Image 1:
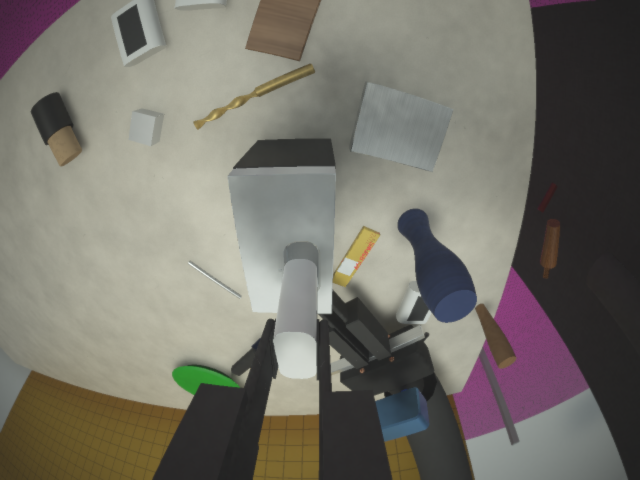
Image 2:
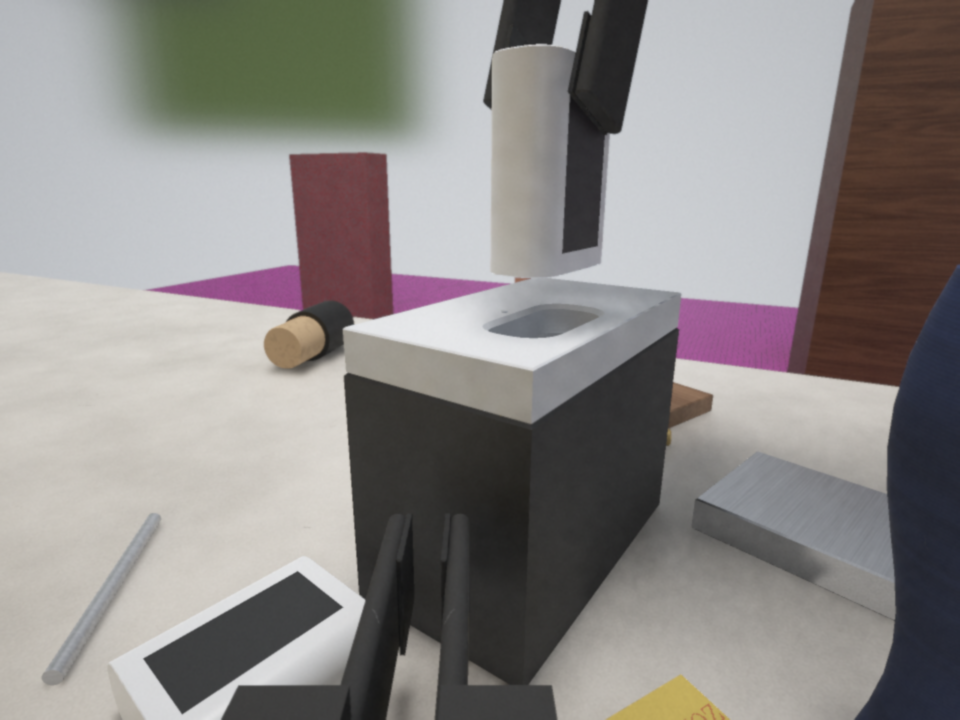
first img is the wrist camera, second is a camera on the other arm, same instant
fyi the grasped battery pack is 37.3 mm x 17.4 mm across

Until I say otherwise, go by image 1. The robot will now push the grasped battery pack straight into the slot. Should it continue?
Yes. It's lined up and straight, so slide it straight in.
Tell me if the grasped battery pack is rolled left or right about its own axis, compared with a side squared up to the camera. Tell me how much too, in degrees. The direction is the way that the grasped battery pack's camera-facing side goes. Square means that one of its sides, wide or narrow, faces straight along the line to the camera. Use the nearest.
Left, 6°
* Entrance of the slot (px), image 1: [302, 270]
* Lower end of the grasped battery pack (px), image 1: [301, 285]
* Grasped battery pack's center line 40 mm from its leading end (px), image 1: [297, 345]
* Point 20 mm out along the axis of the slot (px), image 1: [300, 294]
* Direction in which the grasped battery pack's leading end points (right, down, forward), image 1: [0.00, -0.54, 0.84]
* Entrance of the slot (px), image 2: [546, 318]
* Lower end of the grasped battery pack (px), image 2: [548, 267]
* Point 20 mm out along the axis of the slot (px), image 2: [549, 241]
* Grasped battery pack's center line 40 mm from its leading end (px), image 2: [555, 96]
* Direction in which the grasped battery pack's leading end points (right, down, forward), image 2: [0.00, 0.96, 0.29]
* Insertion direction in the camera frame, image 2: [0.00, 0.96, 0.29]
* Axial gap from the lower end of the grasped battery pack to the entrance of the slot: 13.5 mm
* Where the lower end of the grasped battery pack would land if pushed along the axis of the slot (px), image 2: [546, 318]
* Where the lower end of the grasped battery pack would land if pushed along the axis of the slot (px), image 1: [302, 270]
